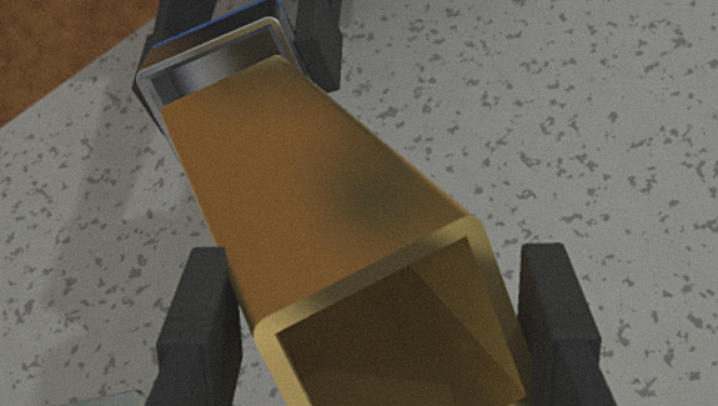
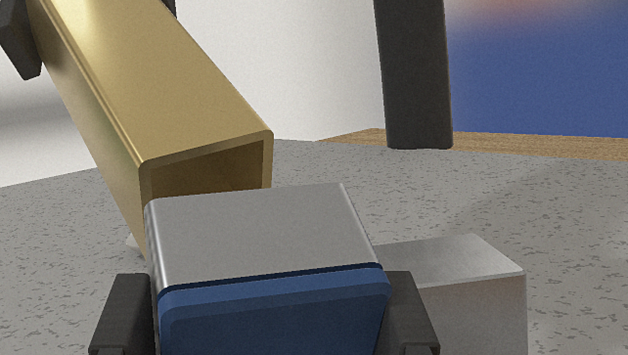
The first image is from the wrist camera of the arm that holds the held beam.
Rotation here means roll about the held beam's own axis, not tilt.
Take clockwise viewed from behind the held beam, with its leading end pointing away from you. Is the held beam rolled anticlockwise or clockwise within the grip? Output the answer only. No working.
Anticlockwise

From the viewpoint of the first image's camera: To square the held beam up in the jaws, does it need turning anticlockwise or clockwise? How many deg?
Clockwise, 20.7 deg

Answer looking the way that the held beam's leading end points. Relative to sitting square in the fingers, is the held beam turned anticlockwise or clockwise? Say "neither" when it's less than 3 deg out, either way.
Anticlockwise

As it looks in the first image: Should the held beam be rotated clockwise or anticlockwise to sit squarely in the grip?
Clockwise
